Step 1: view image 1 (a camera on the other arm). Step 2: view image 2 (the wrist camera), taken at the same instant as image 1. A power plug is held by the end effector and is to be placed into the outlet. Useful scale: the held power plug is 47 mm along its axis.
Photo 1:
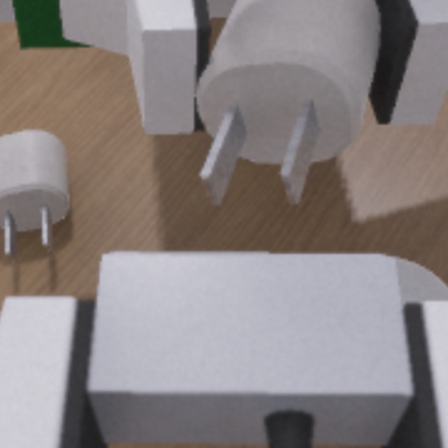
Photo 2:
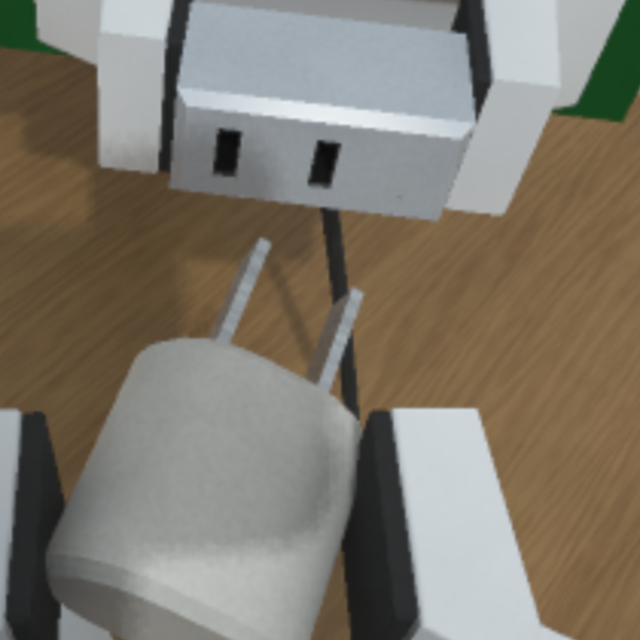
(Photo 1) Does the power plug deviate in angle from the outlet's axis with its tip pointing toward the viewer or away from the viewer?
toward
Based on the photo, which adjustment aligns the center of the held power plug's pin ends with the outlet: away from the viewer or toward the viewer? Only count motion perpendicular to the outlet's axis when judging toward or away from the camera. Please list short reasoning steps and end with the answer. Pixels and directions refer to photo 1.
Photo 1: tip at [248, 190], outlet at [283, 280]
Photo 2: tip at [302, 274], outlet at [275, 159]
Let g be the gap along the axis, d the offset away from photo 1's camera, and s the offset to the right in photo 1
s ≈ -4.7 mm
In photo 1 it looks 13.7 mm out along the axis: 0.86 g - 0.51 d - 0.01 s = 13.7
In photo 2 it looks 13.5 mm out along the axis: 0.66 g + 0.74 d - 0.11 s = 13.5
Solving: g = 17.2 mm, d = 2.2 mm
Answer: toward
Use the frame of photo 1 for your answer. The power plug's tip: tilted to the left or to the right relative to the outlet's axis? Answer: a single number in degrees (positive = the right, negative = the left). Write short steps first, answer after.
Tip at [248, 190]
30 mm back along its center line: [289, 75]
If it were straight, that would be at [246, 51]
The difference has a component of 41.8 px to the right
At about 5.78 px/mm, that's 41.8 / 5.78 = 7.2 mm
Its tail end leans asin(7.2 / 30) = 14° that way, so its tip points to the left
Answer: -14
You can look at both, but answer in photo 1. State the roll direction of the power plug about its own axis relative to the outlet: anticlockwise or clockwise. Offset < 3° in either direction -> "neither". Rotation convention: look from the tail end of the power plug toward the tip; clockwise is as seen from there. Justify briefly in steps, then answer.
Across its tip, its midline runs from [205, 191] to [293, 189]
Matched to the outlet, that would run from [203, 181] to [294, 200]
So it's rolled about 17° clockwise
Answer: clockwise
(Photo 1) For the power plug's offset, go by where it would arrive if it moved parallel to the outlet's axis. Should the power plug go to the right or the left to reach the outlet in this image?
The right
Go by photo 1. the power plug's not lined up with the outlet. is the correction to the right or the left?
to the right
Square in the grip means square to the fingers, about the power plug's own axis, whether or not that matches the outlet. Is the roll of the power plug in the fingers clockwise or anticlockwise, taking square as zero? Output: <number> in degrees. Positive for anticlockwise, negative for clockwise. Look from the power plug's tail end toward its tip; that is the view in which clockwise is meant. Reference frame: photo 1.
-19
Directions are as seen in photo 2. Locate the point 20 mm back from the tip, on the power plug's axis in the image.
[248, 412]
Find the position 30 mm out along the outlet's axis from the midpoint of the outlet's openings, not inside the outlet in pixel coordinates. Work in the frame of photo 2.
[262, 339]
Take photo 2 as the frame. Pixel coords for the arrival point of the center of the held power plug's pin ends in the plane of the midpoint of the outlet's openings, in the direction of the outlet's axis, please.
[306, 177]
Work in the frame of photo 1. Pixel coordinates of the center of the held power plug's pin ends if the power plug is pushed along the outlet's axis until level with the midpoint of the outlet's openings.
[249, 289]
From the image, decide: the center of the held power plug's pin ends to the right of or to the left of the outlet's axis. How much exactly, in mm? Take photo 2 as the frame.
right, 4.2 mm
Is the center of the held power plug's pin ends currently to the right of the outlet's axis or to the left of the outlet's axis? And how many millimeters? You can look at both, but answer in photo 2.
right, 4.2 mm
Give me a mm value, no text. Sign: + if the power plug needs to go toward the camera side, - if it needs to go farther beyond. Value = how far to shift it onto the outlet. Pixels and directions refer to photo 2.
3.0
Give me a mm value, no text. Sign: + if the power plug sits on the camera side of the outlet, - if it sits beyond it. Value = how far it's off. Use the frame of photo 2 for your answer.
-3.0
